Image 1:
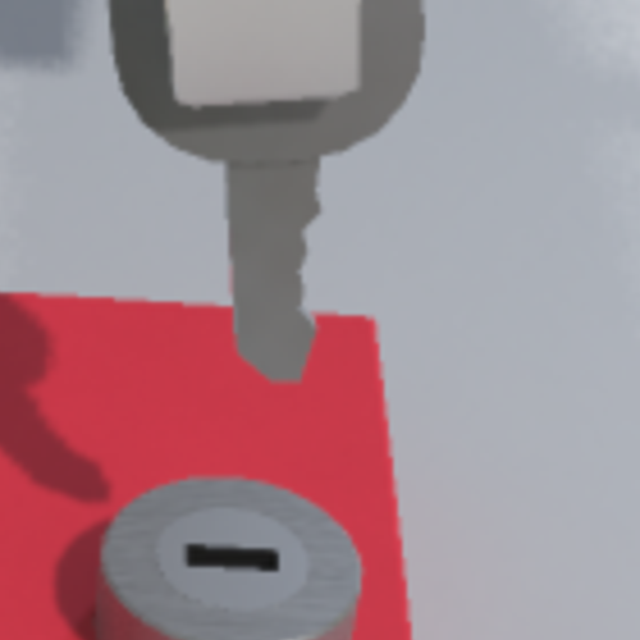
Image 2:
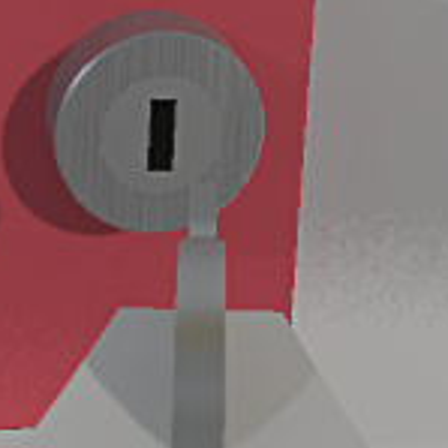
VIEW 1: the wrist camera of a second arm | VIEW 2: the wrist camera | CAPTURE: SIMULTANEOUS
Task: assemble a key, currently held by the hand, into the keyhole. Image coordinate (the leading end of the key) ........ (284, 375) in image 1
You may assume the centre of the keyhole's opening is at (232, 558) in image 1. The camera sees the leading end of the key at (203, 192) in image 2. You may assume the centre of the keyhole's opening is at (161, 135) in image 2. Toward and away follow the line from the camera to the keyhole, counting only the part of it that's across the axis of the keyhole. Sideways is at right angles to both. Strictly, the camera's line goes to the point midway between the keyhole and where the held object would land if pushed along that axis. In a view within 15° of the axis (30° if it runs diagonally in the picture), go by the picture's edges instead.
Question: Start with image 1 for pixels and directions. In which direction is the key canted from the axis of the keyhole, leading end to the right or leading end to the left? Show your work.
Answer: Leading end at (284, 375)
20 mm back along its center line: (274, 160)
If it were straight, that would be at (312, 183)
The difference has a component of 41.0 px to the left
At about 12.21 px/mm, that's 41.0 / 12.21 = 3.4 mm
Its back end leans asin(3.4 / 20) = 10° that way, so its leading end points to the right
So: right
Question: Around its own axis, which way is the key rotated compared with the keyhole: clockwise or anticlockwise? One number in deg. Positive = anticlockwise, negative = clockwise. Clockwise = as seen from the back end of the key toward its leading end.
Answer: 3
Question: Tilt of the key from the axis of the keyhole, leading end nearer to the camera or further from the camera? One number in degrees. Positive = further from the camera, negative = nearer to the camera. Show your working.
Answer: If it were straight, the key would be seen about 53° from end-on
It's seen about 65° from end-on
Its back end leans 65 - 53 = 12° further from the camera, so its leading end points nearer to the camera
So: -12
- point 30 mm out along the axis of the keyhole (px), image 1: (268, 295)
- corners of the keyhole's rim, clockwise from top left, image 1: (185, 544), (278, 550), (279, 572), (186, 565)
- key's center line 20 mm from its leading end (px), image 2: (200, 316)
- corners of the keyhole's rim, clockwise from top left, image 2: (150, 98), (176, 98), (172, 170), (146, 171)
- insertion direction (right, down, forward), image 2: [-0.21, -0.19, 0.96]
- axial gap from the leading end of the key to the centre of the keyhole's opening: 21.7 mm
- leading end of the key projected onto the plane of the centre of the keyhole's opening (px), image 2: (164, 115)
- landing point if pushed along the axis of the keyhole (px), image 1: (257, 560)
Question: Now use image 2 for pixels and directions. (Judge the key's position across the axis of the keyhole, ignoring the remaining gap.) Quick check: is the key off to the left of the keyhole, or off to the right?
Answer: It's off to the right.
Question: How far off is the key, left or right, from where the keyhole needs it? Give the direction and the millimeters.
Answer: 1.2 mm right
